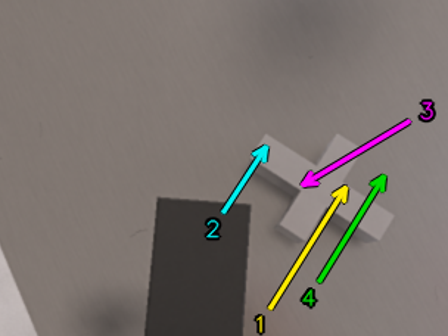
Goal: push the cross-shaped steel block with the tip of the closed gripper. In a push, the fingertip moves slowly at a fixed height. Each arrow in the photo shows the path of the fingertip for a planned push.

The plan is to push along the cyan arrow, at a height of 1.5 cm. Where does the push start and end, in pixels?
From [223, 211] to [265, 147]

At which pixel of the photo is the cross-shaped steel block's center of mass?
[317, 190]

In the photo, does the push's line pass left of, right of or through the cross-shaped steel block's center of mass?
Left of it

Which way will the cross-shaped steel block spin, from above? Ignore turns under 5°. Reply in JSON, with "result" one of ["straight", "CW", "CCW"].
{"result": "CW"}
